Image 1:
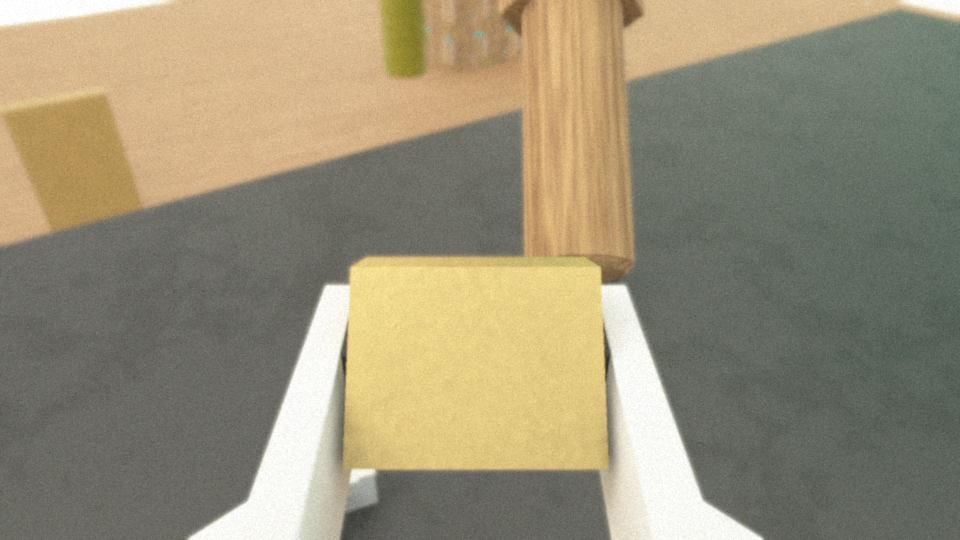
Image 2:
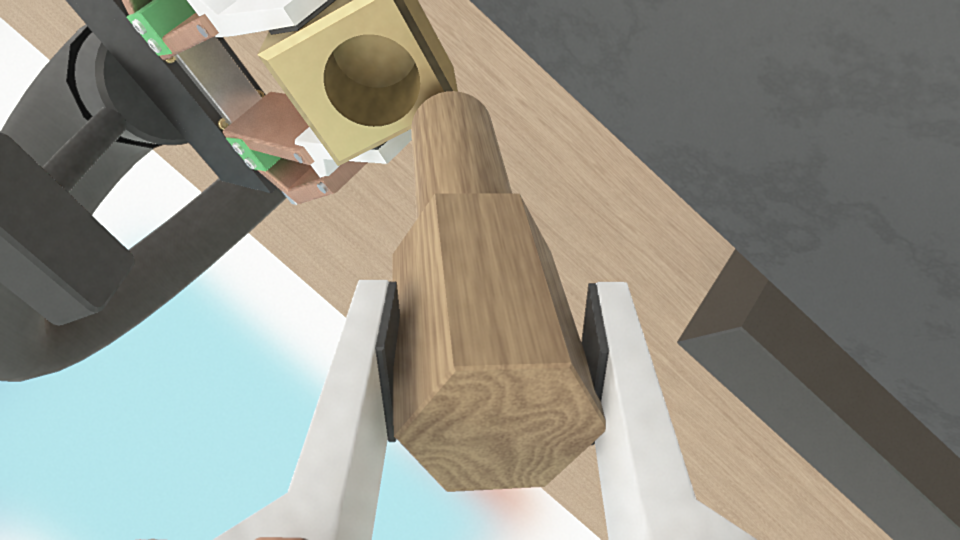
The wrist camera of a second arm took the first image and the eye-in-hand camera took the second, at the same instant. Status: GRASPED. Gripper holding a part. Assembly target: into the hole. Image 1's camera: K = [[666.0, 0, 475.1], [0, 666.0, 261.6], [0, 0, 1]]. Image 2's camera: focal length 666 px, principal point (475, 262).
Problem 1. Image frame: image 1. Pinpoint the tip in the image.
(579, 275)

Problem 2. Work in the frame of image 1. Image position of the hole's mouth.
(481, 281)

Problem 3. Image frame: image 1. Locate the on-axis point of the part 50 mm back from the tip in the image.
(573, 65)

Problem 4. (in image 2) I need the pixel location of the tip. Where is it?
(451, 126)

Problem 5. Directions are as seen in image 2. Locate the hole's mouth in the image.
(372, 82)

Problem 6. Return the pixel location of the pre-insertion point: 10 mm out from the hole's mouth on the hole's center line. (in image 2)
(371, 96)

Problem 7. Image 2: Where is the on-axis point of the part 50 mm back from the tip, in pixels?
(467, 219)

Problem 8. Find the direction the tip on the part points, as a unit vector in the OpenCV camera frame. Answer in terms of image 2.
[-0.10, -0.60, 0.80]

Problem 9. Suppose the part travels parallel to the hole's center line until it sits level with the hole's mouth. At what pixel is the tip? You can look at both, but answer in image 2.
(450, 121)

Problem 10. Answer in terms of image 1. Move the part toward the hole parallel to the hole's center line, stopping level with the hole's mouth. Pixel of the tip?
(579, 293)

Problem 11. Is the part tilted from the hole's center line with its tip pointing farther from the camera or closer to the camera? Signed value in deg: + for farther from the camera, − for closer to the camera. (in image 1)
-1

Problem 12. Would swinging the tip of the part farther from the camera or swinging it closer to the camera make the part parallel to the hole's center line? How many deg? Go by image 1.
Farther, 1°

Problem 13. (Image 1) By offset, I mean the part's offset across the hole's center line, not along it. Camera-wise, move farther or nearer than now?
Nearer

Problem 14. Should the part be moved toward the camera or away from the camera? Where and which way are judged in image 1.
toward the camera

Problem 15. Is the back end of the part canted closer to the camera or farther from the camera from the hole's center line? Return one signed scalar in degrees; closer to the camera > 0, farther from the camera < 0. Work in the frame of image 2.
0

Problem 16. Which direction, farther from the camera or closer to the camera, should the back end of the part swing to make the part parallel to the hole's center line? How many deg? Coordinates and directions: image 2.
0°

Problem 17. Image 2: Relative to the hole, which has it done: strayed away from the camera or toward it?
away

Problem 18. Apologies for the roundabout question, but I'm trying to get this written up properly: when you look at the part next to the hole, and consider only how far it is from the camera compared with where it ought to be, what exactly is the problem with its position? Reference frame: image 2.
It's too far from the camera
